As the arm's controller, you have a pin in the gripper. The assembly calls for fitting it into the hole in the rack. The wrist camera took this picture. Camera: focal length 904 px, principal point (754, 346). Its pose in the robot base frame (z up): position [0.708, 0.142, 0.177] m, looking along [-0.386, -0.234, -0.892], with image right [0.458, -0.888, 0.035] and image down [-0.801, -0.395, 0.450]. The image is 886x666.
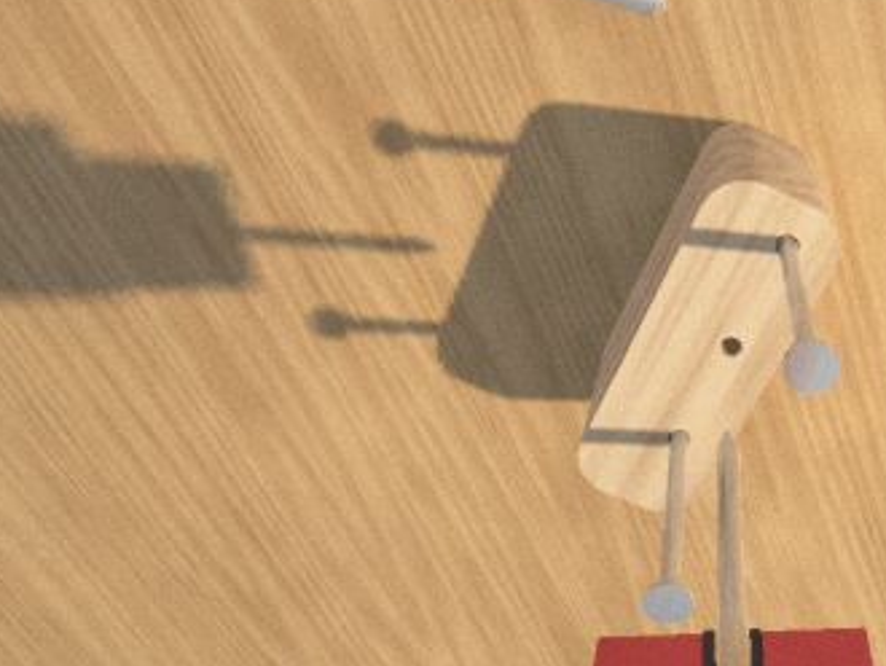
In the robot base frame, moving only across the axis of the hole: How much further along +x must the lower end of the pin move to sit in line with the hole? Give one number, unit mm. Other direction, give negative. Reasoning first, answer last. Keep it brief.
Move right ≈ 0.9 mm, along [0.46, -0.89, 0.00]
Move to the far side ≈ -1.3 mm, along [-0.89, -0.46, 0.00]
x: 0.9 × 0.46 + -1.3 × -0.89 = 1.6 mm
So: 1.6
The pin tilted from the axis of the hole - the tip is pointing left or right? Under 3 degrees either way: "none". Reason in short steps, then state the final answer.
Tip at (727, 431)
30 mm back along its center line: (730, 568)
If it were straight, that would be at (729, 568)
The difference has a component of 1.5 px right
At about 8.56 px/mm, that's 1.5 / 8.56 = 0.2 mm
Its back end leans asin(0.2 / 30) = 0° that way
So: none
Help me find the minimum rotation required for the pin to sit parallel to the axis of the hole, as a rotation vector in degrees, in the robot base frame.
[0, 0, 0]
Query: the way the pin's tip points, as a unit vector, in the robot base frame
[0.00, 0.01, -1.00]
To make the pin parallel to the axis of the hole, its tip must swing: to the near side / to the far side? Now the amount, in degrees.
0 degrees
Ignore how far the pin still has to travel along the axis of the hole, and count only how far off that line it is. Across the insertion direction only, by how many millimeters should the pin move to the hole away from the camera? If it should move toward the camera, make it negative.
-1.3 mm
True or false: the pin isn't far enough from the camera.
False
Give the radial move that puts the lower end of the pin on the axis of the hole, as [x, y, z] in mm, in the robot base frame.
[1.5, -0.2, 0.0]
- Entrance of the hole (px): (730, 347)
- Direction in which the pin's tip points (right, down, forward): [-0.04, -0.45, 0.89]
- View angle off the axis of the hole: 27 degrees
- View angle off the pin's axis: 32 degrees
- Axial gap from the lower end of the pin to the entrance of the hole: 24.6 mm
